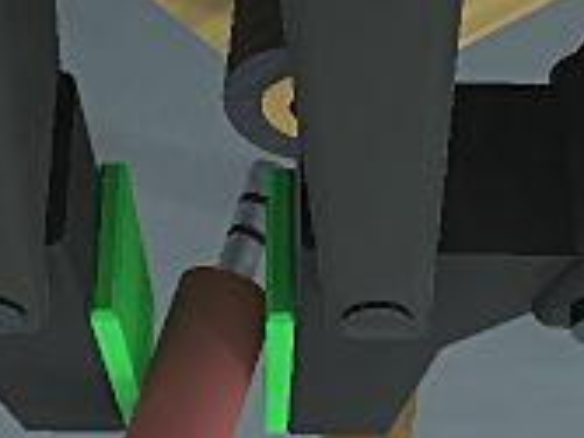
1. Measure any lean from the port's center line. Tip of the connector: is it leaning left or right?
Right.
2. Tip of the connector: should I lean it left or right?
Left.
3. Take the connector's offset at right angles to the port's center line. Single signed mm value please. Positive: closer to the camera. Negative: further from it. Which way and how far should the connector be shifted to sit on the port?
-3
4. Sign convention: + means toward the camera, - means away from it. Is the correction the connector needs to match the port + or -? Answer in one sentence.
The correction is -.
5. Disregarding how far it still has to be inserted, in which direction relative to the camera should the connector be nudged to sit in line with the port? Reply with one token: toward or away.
away
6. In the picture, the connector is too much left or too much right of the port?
Too much left
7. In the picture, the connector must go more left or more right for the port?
More right
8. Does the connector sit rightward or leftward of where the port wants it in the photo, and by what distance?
Leftward, 3 mm
